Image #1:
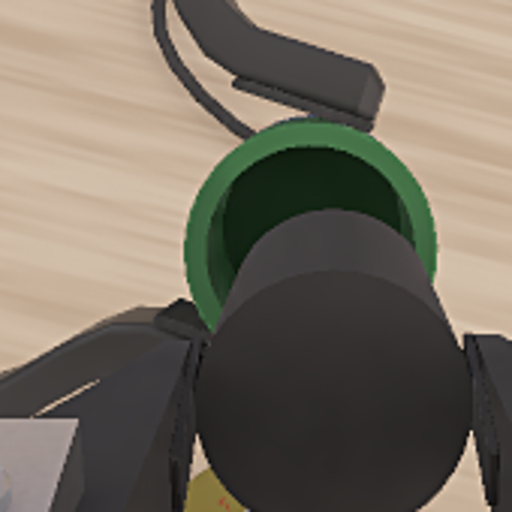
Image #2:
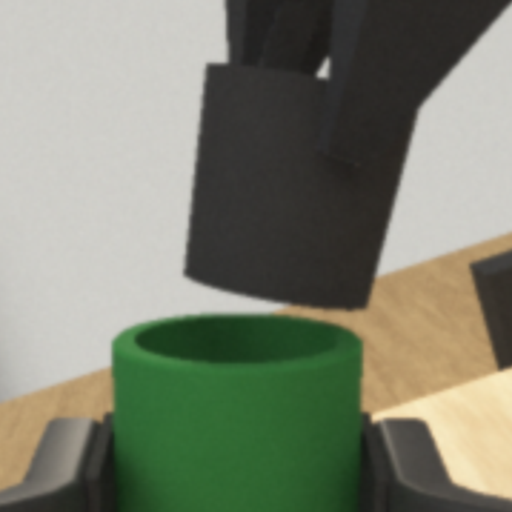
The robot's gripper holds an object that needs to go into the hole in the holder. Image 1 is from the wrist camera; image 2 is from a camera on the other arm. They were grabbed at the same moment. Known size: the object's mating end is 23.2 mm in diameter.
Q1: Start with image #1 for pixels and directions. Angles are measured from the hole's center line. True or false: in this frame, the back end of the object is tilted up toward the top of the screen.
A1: False
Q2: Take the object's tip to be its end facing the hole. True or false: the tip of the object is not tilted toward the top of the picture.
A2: False
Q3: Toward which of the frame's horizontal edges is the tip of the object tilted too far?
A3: Toward the top edge
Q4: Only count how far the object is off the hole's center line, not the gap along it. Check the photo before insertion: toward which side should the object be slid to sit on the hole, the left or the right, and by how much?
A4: The left, 2.4 mm
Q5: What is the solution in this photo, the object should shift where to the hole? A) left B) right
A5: A
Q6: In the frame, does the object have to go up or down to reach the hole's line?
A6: It has to go up in the frame.
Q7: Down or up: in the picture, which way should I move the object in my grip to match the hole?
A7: up
